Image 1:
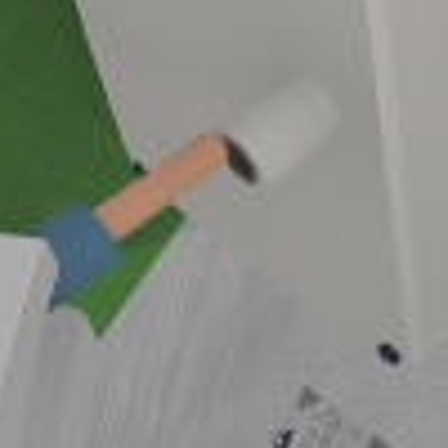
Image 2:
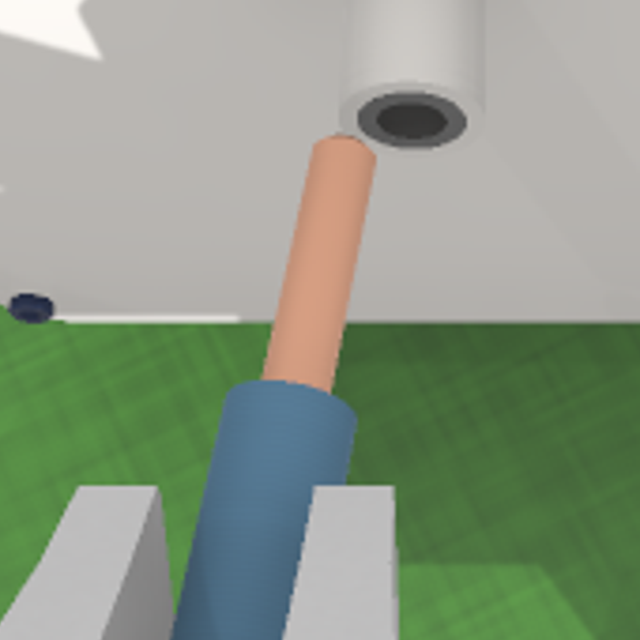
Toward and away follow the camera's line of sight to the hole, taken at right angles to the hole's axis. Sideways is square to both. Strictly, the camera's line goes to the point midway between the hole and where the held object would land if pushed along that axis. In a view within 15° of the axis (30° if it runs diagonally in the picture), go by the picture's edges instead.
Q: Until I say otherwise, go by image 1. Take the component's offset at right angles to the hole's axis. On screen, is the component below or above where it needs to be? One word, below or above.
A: above
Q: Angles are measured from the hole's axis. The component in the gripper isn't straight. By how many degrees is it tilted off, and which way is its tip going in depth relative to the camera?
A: 8°, tip away from the camera
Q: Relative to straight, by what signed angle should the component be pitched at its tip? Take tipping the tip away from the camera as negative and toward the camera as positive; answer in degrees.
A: +8°
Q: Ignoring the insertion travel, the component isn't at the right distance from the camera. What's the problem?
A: It's too close to the camera.
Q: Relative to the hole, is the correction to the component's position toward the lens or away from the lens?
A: Away from the lens
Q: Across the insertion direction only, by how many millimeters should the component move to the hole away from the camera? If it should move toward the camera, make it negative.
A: +3.0 mm
